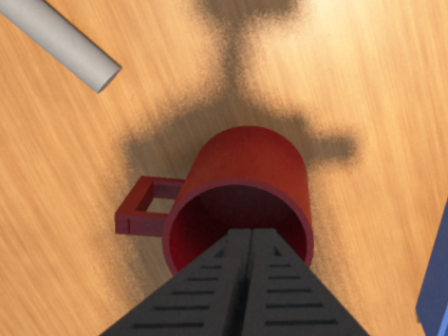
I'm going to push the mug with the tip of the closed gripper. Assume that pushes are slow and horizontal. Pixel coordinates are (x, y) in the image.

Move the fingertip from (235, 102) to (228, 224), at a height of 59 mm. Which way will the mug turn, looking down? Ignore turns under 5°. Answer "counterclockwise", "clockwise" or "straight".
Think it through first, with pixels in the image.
In the image, it goes mostly down.
The center of mass is at (235, 204). Projected to the push's height, it's at (231, 222).
The push's line passes through the center of mass.
Pushing down, through the center of mass, slides it with almost no turn.
Answer: straight
